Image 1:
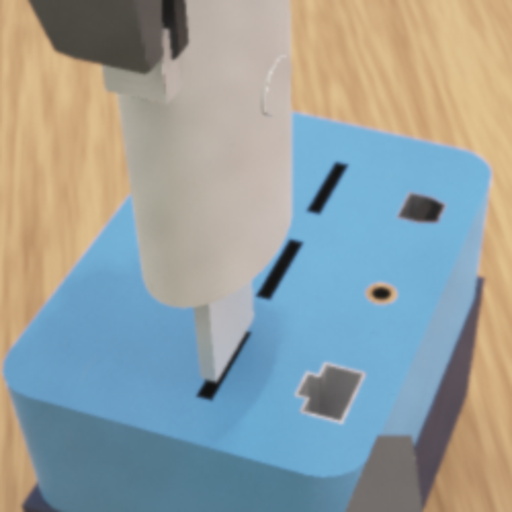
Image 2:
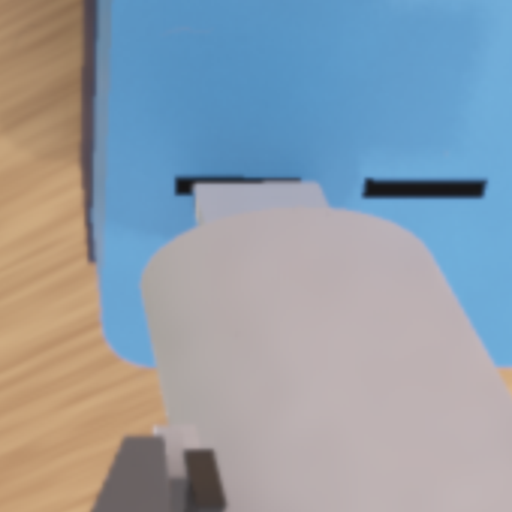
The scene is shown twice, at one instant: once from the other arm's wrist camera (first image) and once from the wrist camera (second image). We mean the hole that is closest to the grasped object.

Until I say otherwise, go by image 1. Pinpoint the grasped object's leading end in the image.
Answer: (228, 348)
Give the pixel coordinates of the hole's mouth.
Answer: (224, 363)
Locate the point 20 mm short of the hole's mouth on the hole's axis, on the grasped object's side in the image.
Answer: (215, 275)
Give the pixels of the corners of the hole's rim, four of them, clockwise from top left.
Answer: (236, 328), (251, 332), (212, 401), (195, 396)
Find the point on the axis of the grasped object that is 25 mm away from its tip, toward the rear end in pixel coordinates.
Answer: (219, 231)
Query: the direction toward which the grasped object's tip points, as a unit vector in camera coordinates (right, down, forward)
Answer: [-0.04, 0.65, 0.76]
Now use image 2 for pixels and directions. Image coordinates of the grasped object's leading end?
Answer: (254, 191)
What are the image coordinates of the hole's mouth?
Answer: (237, 186)
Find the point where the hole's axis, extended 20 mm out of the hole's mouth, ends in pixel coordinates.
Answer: (257, 256)
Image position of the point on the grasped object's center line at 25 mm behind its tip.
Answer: (289, 281)
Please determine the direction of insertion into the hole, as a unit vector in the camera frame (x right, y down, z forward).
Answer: [-0.06, -0.65, 0.76]
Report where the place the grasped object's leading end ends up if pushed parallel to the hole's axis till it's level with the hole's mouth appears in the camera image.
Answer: (252, 186)
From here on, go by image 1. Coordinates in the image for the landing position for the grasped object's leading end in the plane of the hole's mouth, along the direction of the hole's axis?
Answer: (228, 355)
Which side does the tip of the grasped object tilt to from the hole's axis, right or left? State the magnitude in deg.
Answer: 1° left
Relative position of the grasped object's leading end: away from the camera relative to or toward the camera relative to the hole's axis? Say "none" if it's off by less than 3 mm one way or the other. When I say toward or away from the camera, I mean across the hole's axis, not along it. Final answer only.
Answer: none
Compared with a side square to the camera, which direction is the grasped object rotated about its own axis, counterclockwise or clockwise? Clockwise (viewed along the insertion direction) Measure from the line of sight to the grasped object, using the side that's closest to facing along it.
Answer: clockwise
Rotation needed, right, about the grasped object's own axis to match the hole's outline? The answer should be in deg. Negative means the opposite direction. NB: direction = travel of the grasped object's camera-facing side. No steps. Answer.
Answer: -1
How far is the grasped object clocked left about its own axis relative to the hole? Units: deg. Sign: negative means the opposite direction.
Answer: -1
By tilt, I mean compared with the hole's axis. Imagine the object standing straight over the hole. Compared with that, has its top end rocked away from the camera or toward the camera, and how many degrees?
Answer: Away from the camera, 2 degrees.
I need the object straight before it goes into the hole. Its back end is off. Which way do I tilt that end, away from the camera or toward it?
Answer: Toward the camera.
